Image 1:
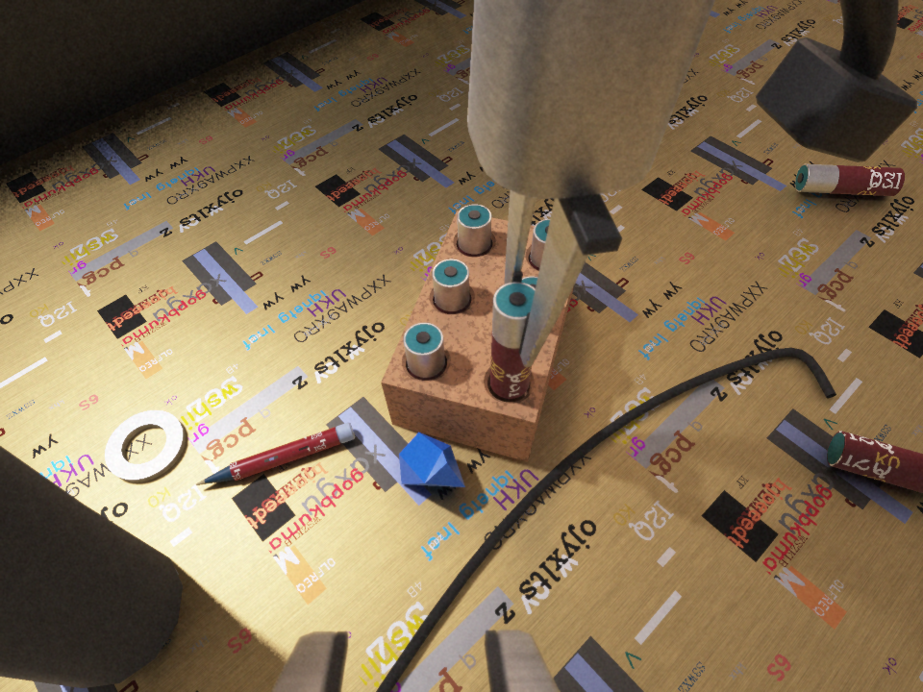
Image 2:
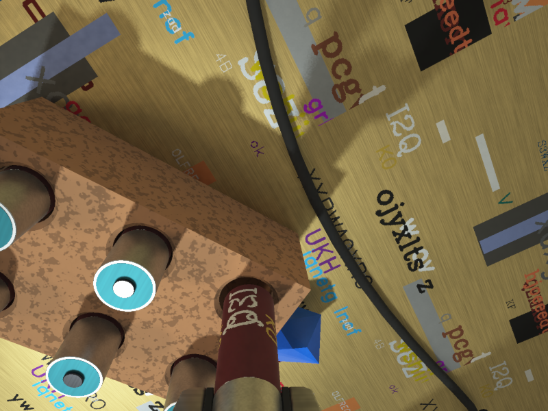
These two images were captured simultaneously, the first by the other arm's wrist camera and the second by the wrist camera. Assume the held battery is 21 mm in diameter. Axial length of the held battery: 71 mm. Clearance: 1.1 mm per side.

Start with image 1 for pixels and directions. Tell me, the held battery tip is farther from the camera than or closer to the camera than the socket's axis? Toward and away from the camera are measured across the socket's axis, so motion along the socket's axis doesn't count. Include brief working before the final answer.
Image 1: tip at (509, 381), socket at (509, 381)
Image 2: tip at (248, 304), socket at (246, 303)
Let g be the gap along the axis, d the offset away from image 1's camera, and s the offset to the right in image 1
s ≈ 0.3 mm
In image 1 it looks -0.2 mm out along the axis: 0.51 g + 0.86 d = -0.2
In image 2 it looks 0.7 mm out along the axis: 0.61 g - 0.26 d - 0.75 s = 0.7
Solving: g = 1.1 mm, d = -0.9 mm
So: closer
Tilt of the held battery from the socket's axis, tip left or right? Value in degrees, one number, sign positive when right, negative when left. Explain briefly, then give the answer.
Tip at (509, 381)
50 mm back along its center line: (514, 326)
If it were straight, that would be at (514, 326)
The difference has a component of 0.0 px right
At about 2.16 px/mm, that's 0.0 / 2.16 = 0.0 mm
Its back end leans asin(0.0 / 50) = 0° that way
So: 0
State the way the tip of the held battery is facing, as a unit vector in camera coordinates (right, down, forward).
[0.03, 0.55, 0.84]
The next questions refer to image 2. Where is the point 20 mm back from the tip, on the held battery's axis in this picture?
(248, 338)
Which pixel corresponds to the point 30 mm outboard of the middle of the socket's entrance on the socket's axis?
(245, 356)
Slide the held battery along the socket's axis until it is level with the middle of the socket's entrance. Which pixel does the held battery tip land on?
(248, 303)
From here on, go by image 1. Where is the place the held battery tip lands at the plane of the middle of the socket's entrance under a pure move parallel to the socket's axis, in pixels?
(509, 383)
